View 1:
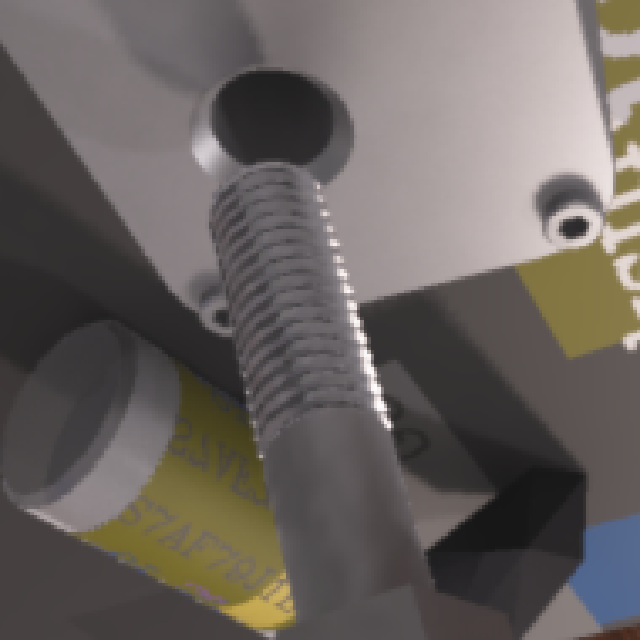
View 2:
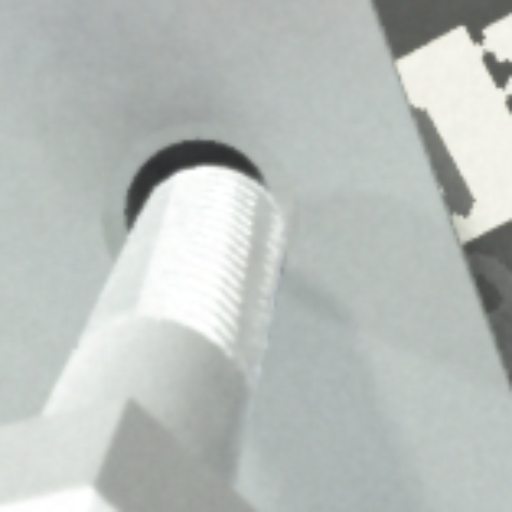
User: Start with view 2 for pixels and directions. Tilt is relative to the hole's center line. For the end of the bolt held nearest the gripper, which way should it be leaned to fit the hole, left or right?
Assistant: right

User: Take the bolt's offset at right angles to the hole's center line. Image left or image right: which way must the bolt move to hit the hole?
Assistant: Image left

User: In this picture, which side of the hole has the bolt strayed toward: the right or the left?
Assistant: It has strayed toward the right.

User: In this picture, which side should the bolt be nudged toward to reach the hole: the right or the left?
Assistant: It should be nudged toward the left.

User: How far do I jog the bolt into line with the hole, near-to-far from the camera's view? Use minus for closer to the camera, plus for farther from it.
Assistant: +1.1 mm

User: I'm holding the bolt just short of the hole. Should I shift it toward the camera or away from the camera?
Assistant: I should shift it away from the camera.
